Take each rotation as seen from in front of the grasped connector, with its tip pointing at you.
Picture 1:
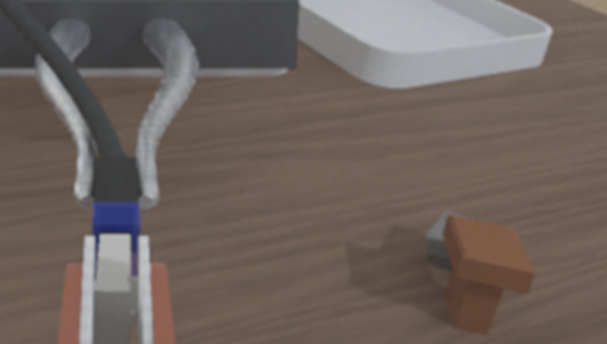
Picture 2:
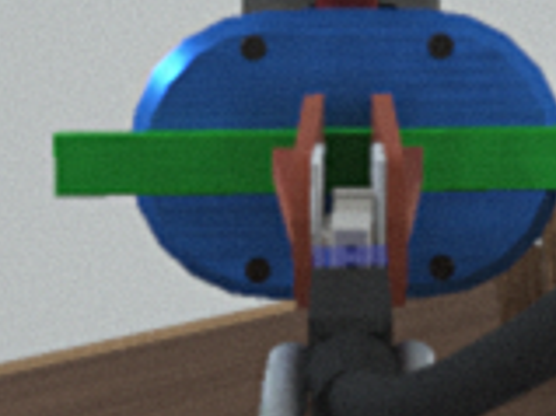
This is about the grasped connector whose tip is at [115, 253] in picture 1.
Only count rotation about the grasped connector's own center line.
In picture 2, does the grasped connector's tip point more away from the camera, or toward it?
Toward
